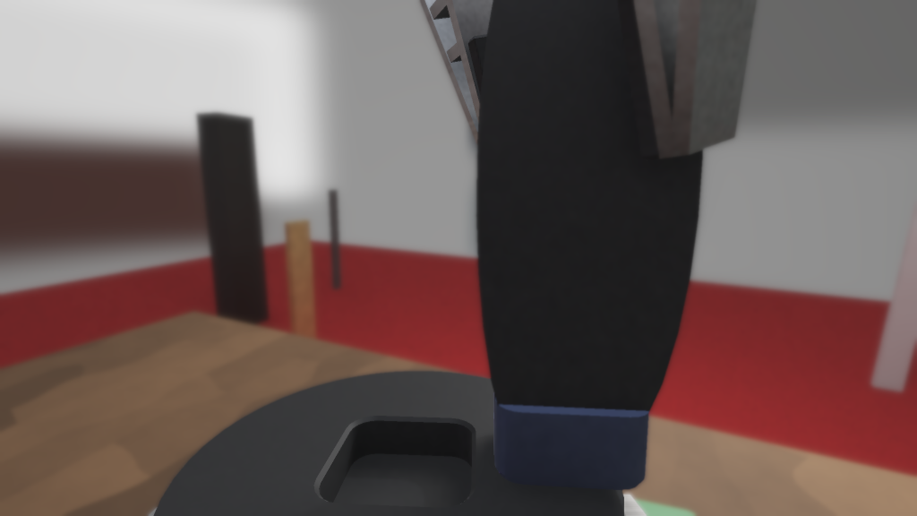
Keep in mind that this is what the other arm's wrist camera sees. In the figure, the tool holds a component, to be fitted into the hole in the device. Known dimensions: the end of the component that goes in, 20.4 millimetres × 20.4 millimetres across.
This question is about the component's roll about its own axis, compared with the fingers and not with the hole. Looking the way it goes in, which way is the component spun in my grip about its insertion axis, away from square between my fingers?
Clockwise

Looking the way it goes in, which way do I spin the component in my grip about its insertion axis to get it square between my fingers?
Counterclockwise

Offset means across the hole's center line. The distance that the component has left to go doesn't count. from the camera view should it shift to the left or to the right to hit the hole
to the left

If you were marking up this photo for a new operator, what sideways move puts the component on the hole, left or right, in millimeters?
Left, 24.5 mm

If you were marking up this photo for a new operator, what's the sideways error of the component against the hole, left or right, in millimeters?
Right, 24.5 mm

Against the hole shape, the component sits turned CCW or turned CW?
CW

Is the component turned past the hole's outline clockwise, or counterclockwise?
clockwise
